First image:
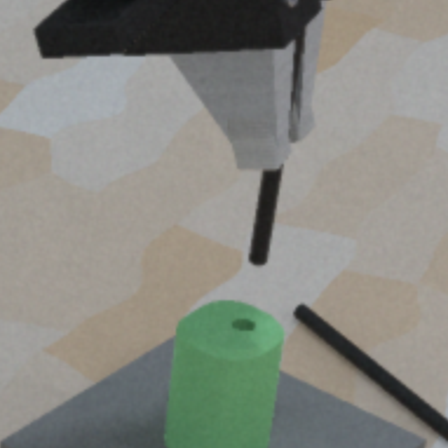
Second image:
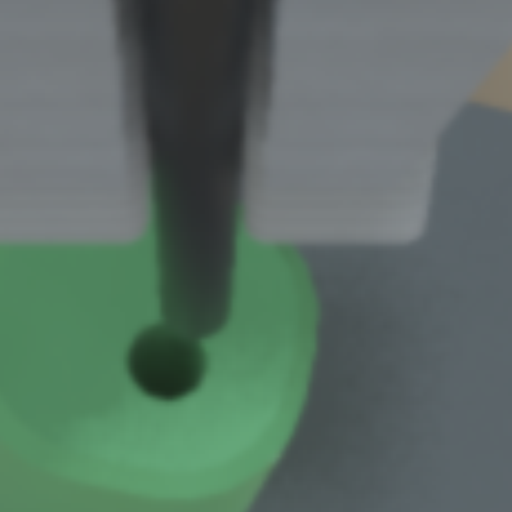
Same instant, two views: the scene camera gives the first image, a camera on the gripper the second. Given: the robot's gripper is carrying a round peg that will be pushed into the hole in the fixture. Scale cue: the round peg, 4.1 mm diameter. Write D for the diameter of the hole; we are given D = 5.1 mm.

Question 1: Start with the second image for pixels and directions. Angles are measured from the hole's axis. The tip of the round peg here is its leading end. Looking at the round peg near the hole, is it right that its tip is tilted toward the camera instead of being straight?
No
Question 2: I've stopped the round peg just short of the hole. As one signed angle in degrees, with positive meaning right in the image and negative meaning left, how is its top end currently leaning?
-4°
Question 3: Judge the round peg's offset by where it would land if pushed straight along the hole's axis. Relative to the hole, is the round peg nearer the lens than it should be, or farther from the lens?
Nearer
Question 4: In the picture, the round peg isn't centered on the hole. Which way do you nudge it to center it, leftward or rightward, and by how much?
Leftward, 1 mm
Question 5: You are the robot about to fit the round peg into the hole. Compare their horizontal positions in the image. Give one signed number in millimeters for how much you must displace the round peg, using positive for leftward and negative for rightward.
+1 mm
